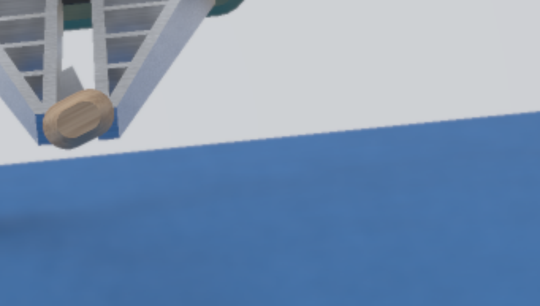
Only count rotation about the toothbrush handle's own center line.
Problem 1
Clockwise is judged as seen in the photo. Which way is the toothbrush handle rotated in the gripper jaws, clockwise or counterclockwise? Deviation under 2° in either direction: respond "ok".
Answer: Counterclockwise
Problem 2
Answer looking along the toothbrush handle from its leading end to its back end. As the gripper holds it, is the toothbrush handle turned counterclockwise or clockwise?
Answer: Counterclockwise
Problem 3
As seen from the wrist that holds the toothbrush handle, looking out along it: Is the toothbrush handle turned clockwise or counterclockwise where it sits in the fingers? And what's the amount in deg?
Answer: Clockwise, 22°
